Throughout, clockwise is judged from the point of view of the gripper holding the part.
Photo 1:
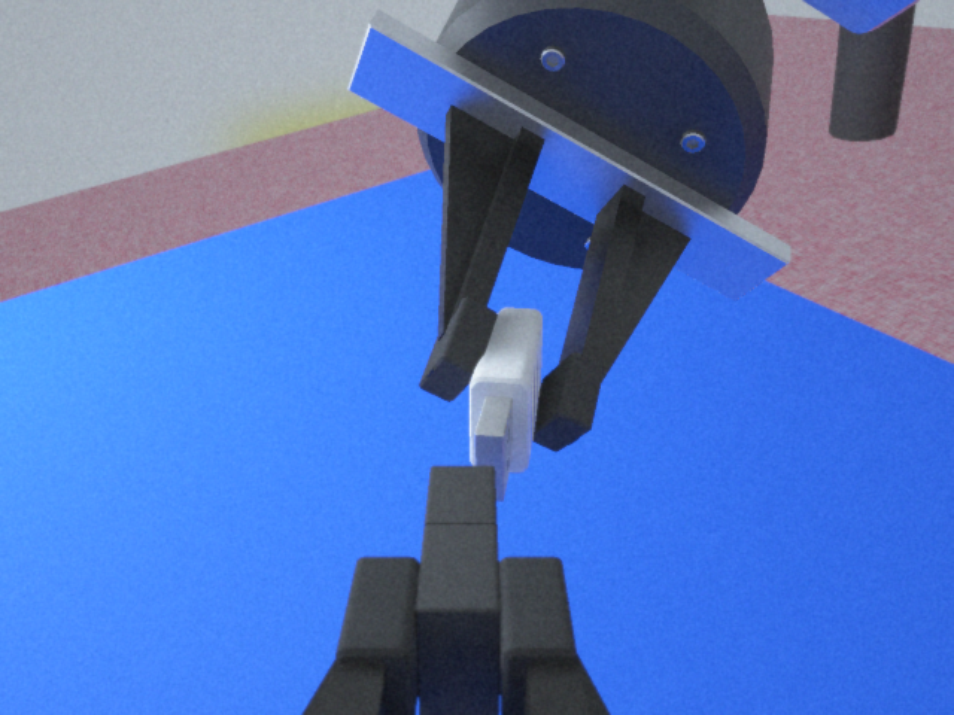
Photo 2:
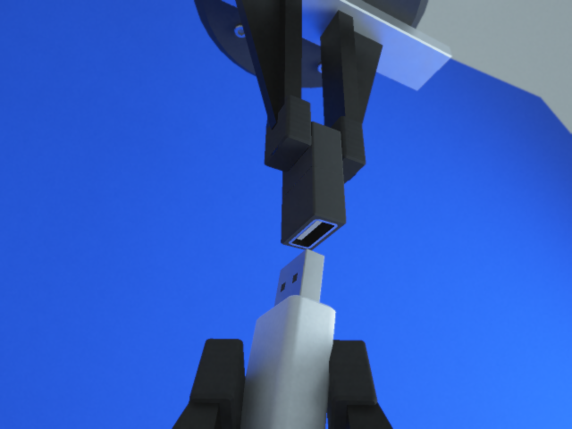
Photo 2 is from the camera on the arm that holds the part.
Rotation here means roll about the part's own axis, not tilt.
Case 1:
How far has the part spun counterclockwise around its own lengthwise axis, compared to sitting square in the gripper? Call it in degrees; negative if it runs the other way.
-29
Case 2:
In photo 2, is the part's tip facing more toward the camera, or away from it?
away
